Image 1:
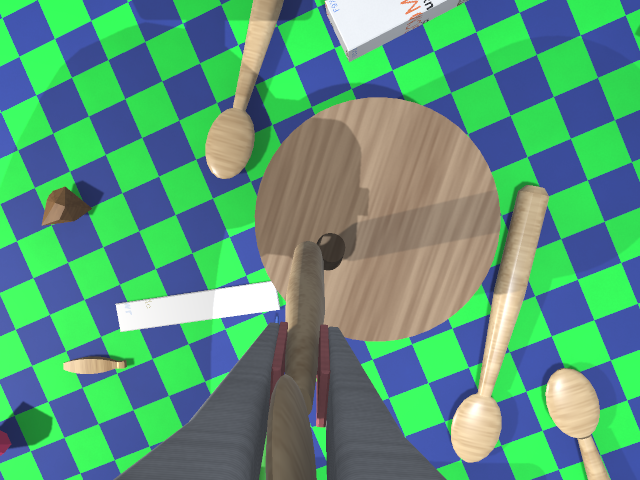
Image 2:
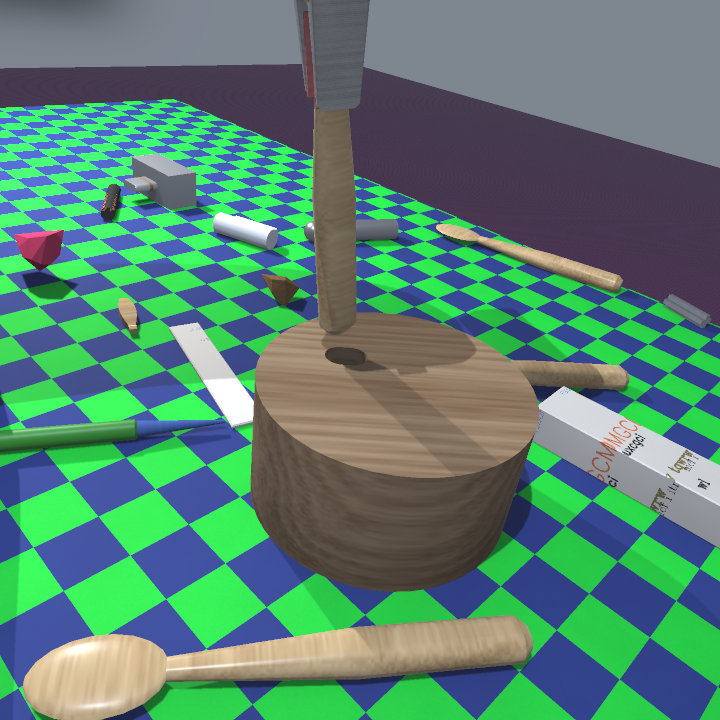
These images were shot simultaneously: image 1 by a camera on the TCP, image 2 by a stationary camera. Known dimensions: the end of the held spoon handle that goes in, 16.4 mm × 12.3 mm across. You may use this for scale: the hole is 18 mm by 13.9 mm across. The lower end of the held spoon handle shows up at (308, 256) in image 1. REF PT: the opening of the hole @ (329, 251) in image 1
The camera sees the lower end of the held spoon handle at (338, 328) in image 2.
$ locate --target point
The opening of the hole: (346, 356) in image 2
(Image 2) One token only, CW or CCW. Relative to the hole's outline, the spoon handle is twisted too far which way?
CCW
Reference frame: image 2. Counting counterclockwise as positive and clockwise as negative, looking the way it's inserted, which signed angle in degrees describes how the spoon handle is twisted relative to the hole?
30°
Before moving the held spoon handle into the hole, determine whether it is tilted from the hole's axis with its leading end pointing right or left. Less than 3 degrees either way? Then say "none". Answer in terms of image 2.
right
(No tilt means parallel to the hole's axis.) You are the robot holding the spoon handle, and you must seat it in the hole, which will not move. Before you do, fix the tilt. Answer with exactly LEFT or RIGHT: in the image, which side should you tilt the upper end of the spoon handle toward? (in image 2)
RIGHT
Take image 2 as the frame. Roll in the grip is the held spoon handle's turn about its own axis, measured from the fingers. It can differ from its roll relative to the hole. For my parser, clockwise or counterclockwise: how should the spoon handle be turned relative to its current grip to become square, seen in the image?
clockwise
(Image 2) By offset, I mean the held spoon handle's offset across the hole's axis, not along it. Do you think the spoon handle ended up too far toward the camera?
No
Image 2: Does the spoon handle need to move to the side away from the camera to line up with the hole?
No
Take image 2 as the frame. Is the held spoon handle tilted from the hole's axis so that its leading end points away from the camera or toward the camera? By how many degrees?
away, 8 degrees
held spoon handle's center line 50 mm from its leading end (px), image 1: (306, 293)
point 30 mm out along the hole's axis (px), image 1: (324, 258)
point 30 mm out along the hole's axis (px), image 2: (354, 291)
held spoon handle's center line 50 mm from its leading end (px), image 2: (334, 221)
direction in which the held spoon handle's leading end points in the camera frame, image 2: [0.00, 0.77, 0.64]
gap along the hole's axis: 0.8 cm
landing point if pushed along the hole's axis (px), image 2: (335, 345)
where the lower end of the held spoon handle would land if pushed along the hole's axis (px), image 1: (310, 254)
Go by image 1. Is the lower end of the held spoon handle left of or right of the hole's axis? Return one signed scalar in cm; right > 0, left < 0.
-0.9
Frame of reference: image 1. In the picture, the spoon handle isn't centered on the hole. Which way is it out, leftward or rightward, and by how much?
Leftward, 9 mm
